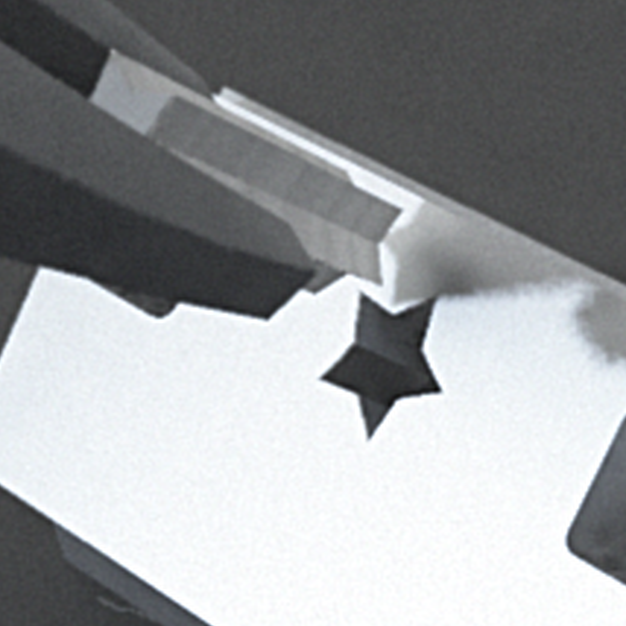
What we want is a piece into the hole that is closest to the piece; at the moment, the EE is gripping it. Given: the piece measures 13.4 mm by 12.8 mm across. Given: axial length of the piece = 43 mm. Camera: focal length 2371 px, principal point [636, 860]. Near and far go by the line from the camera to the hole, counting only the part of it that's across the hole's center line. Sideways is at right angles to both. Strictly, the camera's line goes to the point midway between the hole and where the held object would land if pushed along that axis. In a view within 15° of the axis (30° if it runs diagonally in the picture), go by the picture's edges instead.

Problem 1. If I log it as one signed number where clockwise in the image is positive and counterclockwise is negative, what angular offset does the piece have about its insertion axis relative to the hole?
25°

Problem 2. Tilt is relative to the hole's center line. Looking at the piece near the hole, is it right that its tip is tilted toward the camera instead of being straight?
No

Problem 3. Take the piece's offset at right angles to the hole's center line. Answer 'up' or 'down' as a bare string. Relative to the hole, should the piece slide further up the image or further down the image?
down

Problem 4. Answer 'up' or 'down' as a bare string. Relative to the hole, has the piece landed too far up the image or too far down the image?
up

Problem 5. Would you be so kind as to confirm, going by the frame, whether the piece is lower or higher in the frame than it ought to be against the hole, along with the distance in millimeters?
Higher, 10.1 mm
